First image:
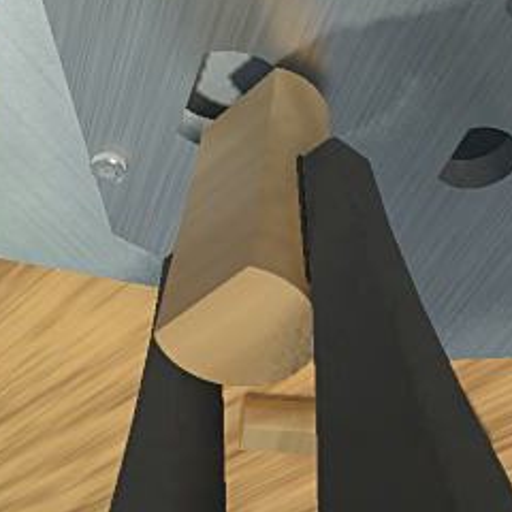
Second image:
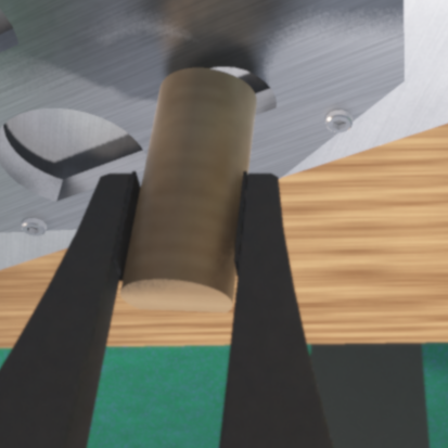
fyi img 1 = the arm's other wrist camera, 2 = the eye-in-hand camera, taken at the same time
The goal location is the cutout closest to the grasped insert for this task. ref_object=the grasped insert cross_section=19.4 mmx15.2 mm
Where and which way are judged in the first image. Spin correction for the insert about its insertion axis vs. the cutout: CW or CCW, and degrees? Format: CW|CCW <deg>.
CCW 26

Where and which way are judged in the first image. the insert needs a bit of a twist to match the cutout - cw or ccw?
ccw

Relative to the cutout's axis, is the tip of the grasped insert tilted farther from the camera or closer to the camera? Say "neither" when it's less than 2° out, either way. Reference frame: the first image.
farther

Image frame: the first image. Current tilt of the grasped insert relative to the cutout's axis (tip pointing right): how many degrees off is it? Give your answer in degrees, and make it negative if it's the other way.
6

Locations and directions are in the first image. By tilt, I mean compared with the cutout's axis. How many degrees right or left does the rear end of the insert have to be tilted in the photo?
6° right.

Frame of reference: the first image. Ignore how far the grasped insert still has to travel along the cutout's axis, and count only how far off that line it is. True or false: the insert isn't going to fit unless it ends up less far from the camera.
True
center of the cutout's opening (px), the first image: (227, 103)
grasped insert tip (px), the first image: (265, 122)
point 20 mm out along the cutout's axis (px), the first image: (225, 199)
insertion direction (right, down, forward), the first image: [0.02, -0.71, 0.70]
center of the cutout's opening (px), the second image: (228, 102)
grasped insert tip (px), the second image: (208, 96)
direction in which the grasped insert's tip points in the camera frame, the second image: [0.05, -0.87, 0.50]
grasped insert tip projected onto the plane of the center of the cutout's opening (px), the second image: (210, 85)
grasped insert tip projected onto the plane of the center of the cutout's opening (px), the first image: (265, 107)
